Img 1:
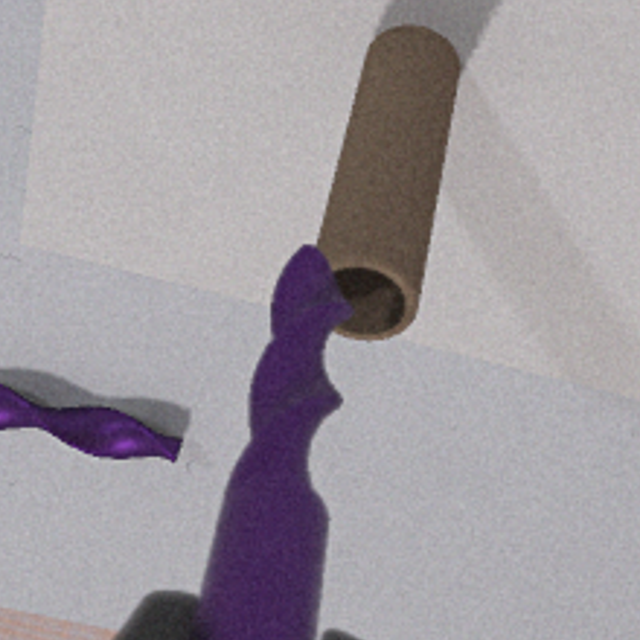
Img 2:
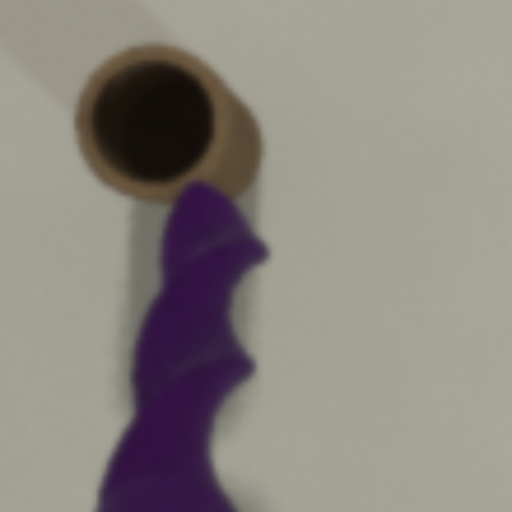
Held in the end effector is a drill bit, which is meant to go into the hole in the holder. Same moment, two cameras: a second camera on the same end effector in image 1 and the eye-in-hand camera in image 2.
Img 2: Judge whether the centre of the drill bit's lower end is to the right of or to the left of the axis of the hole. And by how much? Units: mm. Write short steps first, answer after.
Leading end at (220, 222), hole at (153, 122)
Gap along the axis ≈ 7.5 mm
Pushed straight in, it lands at (227, 223)
Its miss has a component of 74.7 px right
Scale that way ≈ 12.65 px/mm
Offset = 74.7 / 12.65 = 5.9 mm
=> 5.9 mm right
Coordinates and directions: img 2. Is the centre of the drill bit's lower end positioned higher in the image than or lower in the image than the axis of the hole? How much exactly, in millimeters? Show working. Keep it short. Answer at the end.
Leading end at (220, 222), hole at (153, 122)
Gap along the axis ≈ 7.5 mm
Pushed straight in, it lands at (227, 223)
Its miss has a component of 101.6 px toward the bottom of the picture
Scale that way ≈ 12.66 px/mm
Offset = 101.6 / 12.66 = 8.0 mm
=> 8.0 mm lower
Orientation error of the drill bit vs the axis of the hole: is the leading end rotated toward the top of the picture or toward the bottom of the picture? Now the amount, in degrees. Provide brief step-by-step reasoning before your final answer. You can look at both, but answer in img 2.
Leading end at (220, 222)
30 mm back along its center line: (189, 391)
If it were straight, that would be at (185, 217)
The difference has a component of 175.0 px toward the bottom of the picture
At about 16.08 px/mm, that's 175.0 / 16.08 = 10.9 mm
Its back end leans asin(10.9 / 30) = 21° that way, so its leading end points toward the top of the picture
=> 21° up
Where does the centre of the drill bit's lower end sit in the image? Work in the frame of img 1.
(317, 279)
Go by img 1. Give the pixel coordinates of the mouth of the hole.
(361, 301)
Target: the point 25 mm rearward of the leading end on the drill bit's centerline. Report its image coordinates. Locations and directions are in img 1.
(298, 383)
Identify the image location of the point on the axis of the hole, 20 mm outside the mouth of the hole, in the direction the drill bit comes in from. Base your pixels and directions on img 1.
(331, 437)
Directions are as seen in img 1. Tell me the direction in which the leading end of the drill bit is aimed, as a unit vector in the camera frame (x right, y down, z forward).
[0.00, -0.30, 0.95]
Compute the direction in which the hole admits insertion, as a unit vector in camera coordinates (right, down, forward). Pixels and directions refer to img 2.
[0.01, 0.07, 1.00]
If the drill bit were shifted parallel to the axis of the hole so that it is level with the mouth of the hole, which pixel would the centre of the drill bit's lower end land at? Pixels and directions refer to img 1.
(329, 232)
